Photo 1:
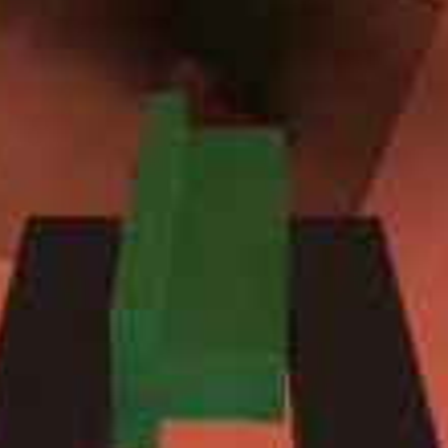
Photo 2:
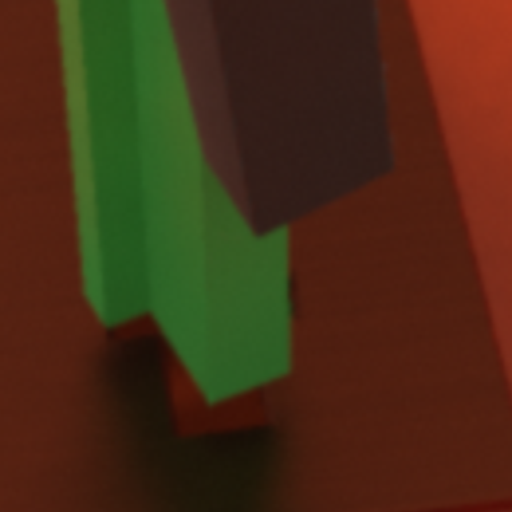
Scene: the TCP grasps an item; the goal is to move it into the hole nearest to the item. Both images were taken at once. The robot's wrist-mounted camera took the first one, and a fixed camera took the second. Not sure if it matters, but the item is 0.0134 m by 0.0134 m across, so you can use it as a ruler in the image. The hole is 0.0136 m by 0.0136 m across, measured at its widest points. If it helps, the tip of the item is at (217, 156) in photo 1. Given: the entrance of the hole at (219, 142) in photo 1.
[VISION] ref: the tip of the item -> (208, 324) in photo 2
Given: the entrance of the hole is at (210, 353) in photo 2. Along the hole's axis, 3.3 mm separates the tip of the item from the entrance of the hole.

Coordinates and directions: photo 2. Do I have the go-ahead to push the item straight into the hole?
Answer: Not yet. Turn the item 18 degrees clockwise, as seen from its rear end. Then guide it straight in.
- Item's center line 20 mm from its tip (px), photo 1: (210, 249)
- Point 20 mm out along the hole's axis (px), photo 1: (212, 233)
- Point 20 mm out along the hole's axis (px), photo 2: (201, 161)
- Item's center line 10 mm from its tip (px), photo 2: (204, 229)
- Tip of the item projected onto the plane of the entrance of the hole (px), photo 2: (209, 353)
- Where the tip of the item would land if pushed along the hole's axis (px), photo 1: (218, 143)
